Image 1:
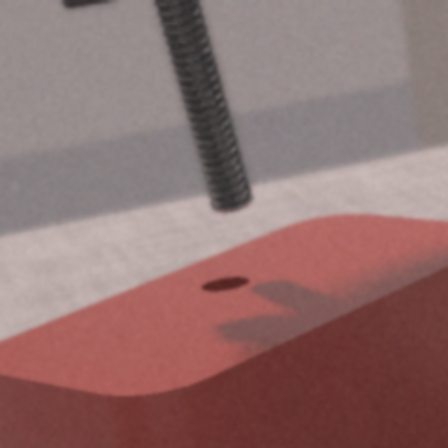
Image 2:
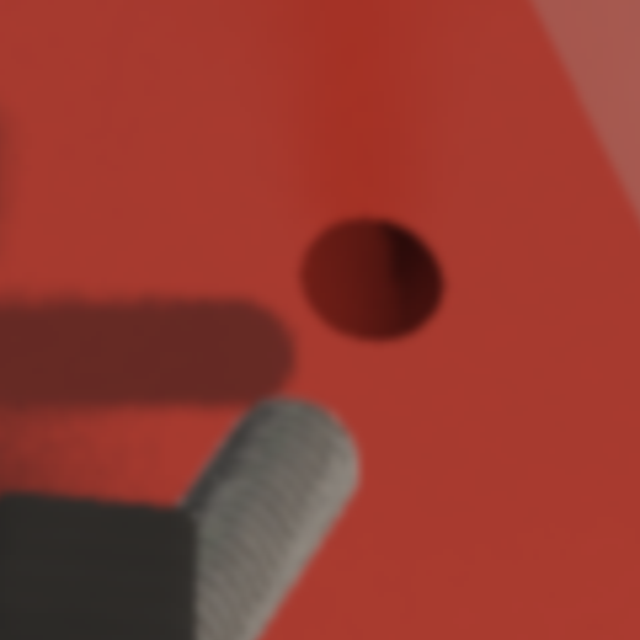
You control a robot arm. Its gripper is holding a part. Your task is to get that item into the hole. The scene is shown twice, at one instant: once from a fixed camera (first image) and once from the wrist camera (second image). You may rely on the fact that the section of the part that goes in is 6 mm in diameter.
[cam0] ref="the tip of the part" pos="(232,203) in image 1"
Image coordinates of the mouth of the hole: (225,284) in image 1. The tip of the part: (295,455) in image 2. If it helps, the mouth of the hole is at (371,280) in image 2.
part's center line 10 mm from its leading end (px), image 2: (226,556)
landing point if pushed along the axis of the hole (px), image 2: (329,320)
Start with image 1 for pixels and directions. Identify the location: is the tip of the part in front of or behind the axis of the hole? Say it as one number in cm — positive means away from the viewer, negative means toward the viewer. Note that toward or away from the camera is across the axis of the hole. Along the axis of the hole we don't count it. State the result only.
-0.12
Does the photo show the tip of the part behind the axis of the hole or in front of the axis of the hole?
in front
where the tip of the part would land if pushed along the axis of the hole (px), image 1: (246,283)
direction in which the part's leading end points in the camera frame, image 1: [0.19, 0.82, 0.54]
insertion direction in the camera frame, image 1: [0.12, 0.92, 0.37]
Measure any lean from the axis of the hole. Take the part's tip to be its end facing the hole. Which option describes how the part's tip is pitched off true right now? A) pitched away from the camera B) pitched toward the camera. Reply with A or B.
A
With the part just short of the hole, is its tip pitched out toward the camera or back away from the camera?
Back away from the camera
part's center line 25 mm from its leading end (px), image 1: (182,22)
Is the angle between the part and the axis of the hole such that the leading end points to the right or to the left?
right
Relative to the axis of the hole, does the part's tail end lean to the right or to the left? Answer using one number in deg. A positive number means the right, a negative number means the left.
-5.5
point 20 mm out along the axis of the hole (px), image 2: (310,537)
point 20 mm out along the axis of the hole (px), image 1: (200,136)
